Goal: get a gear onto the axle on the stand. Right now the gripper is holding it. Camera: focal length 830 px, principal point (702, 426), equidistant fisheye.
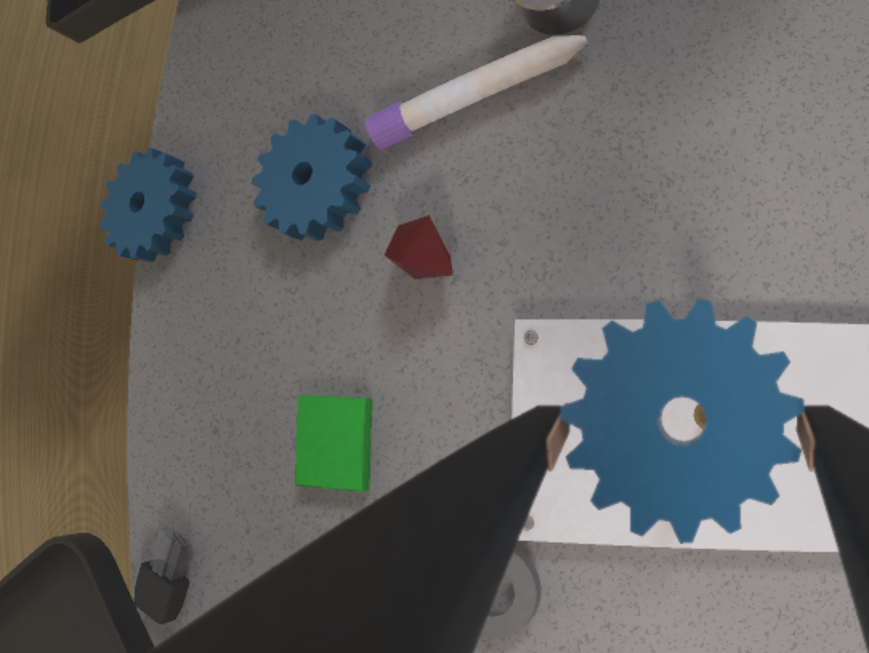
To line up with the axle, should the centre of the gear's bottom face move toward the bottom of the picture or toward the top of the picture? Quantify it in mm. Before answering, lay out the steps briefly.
Leading end at (683, 418), axle at (709, 414)
Gap along the axis ≈ 50.3 mm
Pushed straight on, it lands at (703, 418)
Its miss has a component of 4.0 px toward the bottom of the picture
Scale that way ≈ 4.13 px/mm
Offset = 4.0 / 4.13 = 1.0 mm
Answer: Up, 1.0 mm
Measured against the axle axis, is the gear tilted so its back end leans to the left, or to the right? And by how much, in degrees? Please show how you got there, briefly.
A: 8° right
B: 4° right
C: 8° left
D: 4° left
Leading end at (683, 418)
10 mm back along its center line: (682, 421)
If it were straight, that would be at (678, 418)
The difference has a component of 4.1 px to the right
At about 5.86 px/mm, that's 4.1 / 5.86 = 0.7 mm
Its back end leans asin(0.7 / 10) = 4° that way, so its leading end points to the left
Answer: B
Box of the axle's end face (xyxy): [698, 404, 719, 425]
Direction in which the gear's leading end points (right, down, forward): [0.00, -0.05, 1.00]
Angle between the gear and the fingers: 16°
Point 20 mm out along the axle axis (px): (703, 414)
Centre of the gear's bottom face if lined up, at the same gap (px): (691, 413)
